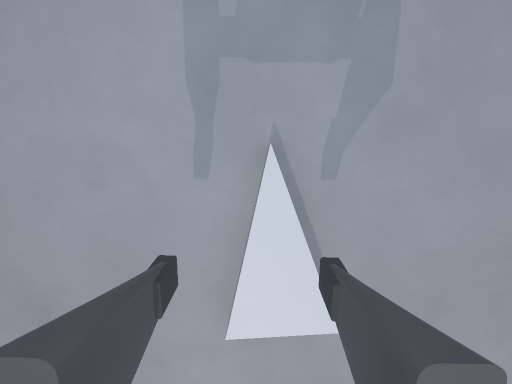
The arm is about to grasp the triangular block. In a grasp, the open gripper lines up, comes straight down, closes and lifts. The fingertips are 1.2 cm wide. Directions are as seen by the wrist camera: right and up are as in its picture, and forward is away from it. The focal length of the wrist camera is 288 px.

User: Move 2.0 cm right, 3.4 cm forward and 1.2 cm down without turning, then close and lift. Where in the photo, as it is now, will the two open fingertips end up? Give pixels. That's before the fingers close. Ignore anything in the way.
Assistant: (231, 275) and (342, 276)

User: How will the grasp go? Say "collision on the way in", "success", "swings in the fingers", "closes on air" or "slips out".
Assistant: closes on air

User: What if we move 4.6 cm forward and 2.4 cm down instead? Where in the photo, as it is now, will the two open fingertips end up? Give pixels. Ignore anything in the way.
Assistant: (198, 289) and (302, 291)

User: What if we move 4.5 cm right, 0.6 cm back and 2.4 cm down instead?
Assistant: (283, 334) and (432, 336)

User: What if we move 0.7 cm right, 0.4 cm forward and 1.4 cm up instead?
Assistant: (195, 238) and (332, 239)

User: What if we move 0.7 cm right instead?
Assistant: (192, 271) and (334, 272)

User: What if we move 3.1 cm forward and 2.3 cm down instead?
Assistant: (193, 297) and (306, 298)

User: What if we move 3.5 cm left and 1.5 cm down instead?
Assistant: (96, 305) and (237, 307)
